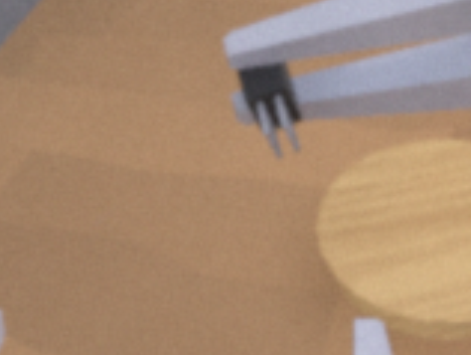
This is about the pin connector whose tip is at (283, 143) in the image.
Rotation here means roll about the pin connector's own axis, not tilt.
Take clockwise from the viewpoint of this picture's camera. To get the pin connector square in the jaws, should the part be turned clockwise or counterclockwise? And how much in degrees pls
14° clockwise
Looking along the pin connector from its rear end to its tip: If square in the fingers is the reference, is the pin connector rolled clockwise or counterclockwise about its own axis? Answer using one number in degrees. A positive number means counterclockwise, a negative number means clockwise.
-14
